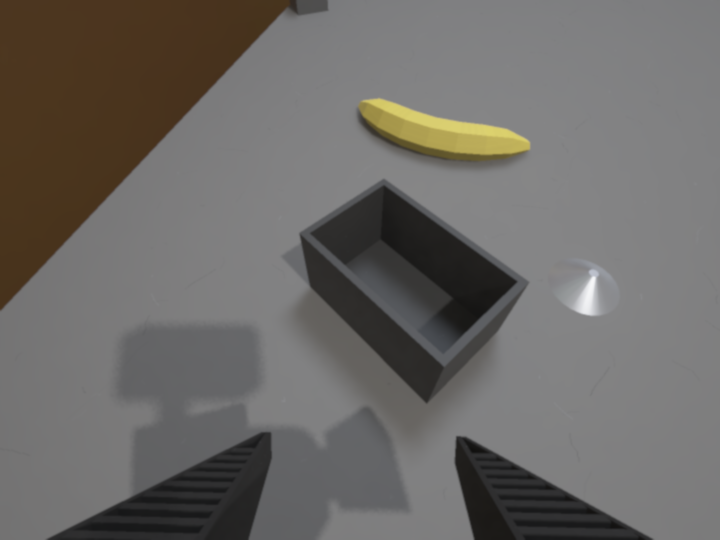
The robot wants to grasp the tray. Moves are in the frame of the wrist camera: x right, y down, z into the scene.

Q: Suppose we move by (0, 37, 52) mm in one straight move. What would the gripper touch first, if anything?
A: Nothing

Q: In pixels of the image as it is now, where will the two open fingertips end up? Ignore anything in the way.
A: (297, 473) and (427, 476)

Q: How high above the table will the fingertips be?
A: 11 mm

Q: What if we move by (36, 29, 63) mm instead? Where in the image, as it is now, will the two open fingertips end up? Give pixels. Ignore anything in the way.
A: (373, 446) and (497, 449)

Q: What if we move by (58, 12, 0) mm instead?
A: (444, 482) and (629, 487)

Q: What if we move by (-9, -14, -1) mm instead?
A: (244, 405) and (429, 409)

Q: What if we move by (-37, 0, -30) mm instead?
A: (100, 498) and (338, 504)

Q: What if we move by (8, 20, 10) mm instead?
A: (299, 489) and (470, 493)

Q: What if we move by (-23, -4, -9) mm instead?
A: (191, 444) and (387, 448)

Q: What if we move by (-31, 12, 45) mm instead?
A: (224, 426) and (360, 429)
